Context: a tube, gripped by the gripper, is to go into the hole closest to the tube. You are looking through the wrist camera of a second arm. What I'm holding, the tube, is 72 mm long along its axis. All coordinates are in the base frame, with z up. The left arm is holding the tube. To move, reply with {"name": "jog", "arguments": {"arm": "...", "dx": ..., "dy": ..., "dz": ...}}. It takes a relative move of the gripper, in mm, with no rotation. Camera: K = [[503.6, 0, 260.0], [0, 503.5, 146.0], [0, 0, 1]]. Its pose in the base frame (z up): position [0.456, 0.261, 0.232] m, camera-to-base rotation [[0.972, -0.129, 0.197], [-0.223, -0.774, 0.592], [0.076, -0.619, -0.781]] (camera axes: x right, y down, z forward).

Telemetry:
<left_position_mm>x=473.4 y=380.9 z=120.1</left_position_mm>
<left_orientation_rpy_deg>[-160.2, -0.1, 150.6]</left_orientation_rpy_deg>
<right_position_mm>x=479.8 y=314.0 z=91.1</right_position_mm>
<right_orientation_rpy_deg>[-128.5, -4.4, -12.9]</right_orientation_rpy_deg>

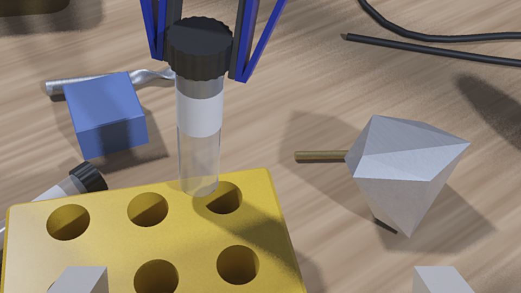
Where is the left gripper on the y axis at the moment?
380.9
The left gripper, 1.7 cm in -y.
{"name": "jog", "arguments": {"arm": "left", "dx": 0.0, "dy": -17.0, "dz": 0.0}}
